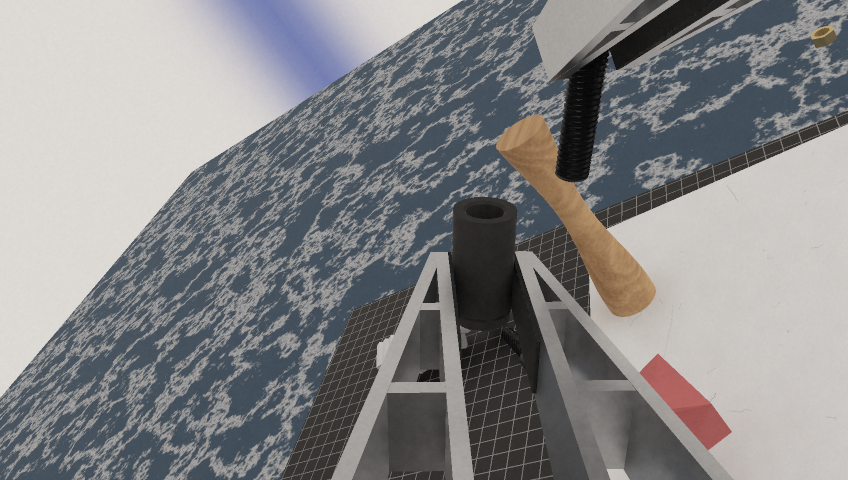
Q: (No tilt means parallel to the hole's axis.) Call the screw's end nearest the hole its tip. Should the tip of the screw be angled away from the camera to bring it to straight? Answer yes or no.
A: no

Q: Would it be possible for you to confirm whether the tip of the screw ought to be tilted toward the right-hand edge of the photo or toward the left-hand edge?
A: It ought to be tilted toward the right-hand edge.

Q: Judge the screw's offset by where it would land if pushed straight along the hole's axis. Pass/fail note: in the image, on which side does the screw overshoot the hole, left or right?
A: Right

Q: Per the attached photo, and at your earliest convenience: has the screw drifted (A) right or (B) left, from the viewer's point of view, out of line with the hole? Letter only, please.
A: A

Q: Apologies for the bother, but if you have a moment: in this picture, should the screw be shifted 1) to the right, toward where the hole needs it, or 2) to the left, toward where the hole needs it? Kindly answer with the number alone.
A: 2

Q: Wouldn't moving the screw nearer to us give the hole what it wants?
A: Yes

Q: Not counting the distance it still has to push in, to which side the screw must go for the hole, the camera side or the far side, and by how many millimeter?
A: To the camera side, 17.3 mm.
